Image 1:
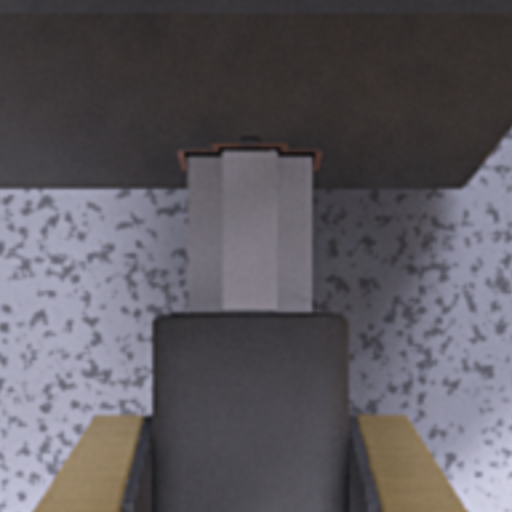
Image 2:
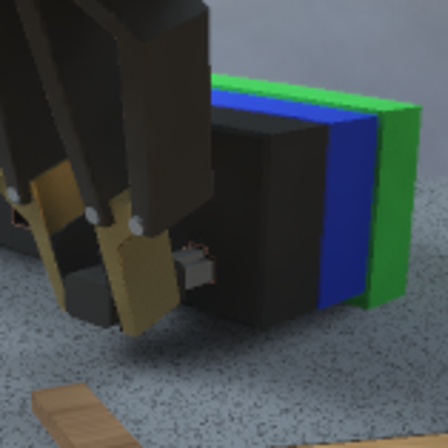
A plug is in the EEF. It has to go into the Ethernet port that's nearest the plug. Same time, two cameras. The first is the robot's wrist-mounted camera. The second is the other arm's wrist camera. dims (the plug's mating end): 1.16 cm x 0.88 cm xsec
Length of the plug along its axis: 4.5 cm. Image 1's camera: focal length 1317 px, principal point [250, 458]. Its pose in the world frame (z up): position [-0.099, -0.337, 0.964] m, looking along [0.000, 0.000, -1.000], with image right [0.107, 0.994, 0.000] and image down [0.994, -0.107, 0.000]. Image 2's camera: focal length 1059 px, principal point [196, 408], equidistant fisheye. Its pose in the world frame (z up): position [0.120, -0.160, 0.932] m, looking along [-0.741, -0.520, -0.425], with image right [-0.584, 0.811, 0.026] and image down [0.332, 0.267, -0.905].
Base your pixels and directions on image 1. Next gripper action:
It's lined up and straight, so push it straight in.

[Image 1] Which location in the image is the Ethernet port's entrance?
[250, 160]

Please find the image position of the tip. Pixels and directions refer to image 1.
[249, 162]

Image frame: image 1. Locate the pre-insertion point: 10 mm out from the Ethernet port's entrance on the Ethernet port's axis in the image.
[250, 264]

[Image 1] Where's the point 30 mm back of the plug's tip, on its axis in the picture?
[250, 474]

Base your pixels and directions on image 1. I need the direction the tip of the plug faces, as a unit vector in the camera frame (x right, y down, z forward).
[0.00, -1.00, 0.00]

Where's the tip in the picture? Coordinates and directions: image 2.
[198, 266]

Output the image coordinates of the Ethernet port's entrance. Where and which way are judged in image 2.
[198, 265]

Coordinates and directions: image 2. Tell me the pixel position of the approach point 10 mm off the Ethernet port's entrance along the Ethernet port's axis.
[175, 272]

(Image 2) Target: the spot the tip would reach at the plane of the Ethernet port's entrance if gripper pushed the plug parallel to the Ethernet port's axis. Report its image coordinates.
[198, 266]

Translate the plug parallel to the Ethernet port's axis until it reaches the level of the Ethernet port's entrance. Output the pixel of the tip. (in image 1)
[249, 161]

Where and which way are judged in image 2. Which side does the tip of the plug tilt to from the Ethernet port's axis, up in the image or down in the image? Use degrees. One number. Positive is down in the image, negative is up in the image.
0
